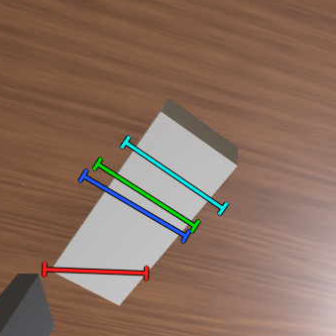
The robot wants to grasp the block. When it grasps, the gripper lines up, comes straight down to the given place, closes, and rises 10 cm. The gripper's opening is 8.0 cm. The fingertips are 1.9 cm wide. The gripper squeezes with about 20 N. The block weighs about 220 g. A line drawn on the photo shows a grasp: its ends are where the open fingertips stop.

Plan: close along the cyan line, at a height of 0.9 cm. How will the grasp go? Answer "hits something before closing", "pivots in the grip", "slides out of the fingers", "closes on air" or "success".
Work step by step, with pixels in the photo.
Open fingertips: (125, 142) and (223, 208)
Way in: clear.
The fingers overlap it by 2.1 cm from their tips.
Width at the pads: 5.5 cm
Once gripped, the pads press on it head-on.
Weight: about 220 g
Center of mass: (141, 210), 3.4 cm horizontally from the middle of where it's gripped
The pads can hold that.
Answer: success
